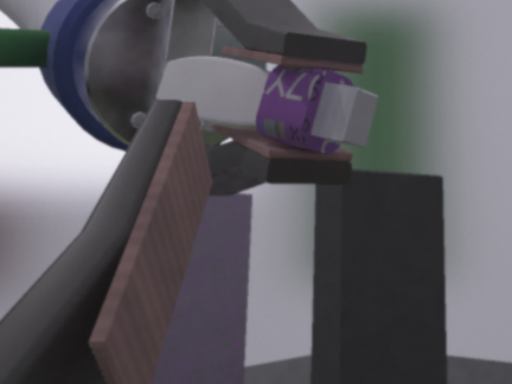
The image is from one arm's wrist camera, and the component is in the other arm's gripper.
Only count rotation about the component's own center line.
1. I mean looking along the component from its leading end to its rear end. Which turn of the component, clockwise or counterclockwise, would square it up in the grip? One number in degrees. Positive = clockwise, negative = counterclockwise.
-12
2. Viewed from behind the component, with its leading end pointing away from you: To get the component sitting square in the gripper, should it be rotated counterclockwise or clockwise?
Clockwise
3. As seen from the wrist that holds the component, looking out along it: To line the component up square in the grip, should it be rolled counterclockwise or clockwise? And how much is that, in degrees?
12° clockwise
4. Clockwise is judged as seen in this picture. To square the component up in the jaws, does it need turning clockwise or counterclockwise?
Counterclockwise
